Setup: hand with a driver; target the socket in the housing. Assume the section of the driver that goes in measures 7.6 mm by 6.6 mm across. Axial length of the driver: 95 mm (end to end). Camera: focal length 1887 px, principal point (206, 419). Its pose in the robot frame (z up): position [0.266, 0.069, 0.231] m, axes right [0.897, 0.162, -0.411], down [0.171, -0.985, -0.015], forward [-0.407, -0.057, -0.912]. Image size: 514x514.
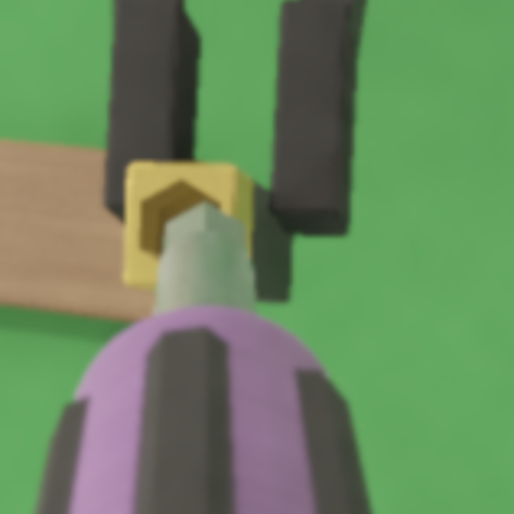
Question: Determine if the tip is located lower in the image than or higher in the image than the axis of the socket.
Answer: Lower
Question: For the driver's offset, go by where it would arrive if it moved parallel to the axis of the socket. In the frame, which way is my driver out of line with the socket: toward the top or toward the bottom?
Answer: bottom
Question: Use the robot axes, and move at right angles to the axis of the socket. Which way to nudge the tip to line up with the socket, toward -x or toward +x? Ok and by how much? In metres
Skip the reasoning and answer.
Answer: -x, 0.0036 m
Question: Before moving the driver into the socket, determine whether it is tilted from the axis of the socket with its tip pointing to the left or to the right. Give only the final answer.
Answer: Left
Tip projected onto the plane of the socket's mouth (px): (217, 249)
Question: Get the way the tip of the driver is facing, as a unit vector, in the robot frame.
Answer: [-0.44, 0.28, -0.85]
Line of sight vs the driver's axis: 15°
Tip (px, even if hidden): (205, 244)
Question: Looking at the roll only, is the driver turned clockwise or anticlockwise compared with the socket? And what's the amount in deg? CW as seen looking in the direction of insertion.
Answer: Anticlockwise, 1°
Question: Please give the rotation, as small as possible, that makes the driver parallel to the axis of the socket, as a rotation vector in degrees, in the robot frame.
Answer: [-16, -12, 4]
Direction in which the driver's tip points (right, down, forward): [0.00, -0.34, 0.94]
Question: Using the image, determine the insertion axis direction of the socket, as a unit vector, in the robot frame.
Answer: [-0.26, 0.00, -0.97]
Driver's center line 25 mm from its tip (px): (205, 332)
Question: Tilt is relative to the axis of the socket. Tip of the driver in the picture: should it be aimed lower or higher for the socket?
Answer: lower
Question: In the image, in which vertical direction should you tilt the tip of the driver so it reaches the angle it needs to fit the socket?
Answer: Down
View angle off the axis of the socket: 11°
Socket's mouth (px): (179, 226)
